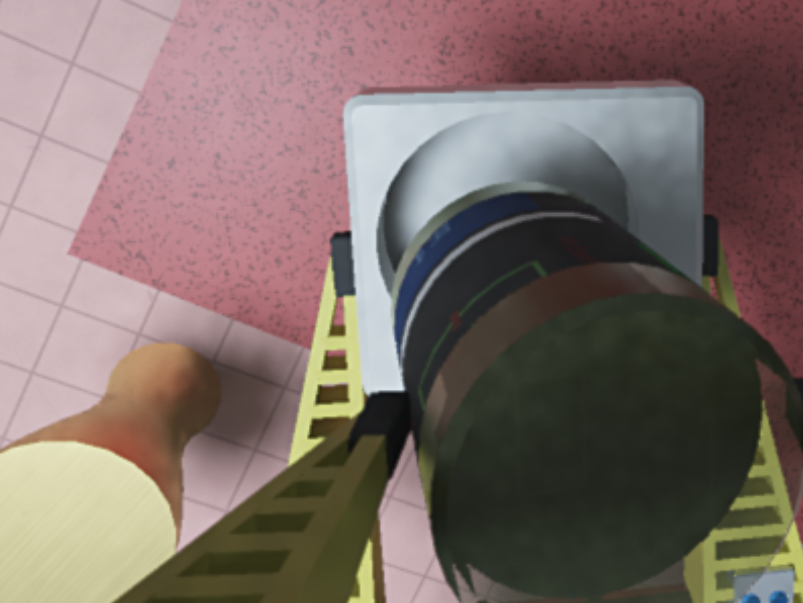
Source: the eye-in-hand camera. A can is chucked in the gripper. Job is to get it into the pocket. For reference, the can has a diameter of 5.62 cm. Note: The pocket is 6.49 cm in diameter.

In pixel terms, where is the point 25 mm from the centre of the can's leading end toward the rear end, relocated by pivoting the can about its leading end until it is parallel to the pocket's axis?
[521, 340]
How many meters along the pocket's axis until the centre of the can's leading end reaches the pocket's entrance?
0.018 m
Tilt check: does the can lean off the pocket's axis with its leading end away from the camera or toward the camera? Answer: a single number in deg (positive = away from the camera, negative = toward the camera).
0
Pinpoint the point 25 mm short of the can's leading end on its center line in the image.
[538, 336]
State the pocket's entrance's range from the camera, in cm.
22.8 cm
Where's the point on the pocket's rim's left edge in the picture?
[377, 260]
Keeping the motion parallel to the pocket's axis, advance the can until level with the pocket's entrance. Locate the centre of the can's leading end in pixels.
[512, 275]
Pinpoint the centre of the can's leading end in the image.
[515, 299]
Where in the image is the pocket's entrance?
[510, 242]
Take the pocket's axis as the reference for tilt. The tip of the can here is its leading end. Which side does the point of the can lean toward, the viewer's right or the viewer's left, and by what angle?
The viewer's left, 8°
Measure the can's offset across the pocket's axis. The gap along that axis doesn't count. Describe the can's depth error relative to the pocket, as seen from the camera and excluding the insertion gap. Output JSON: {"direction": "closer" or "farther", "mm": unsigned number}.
{"direction": "farther", "mm": 9}
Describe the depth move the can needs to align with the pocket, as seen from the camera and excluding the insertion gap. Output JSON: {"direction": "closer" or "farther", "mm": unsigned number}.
{"direction": "closer", "mm": 9}
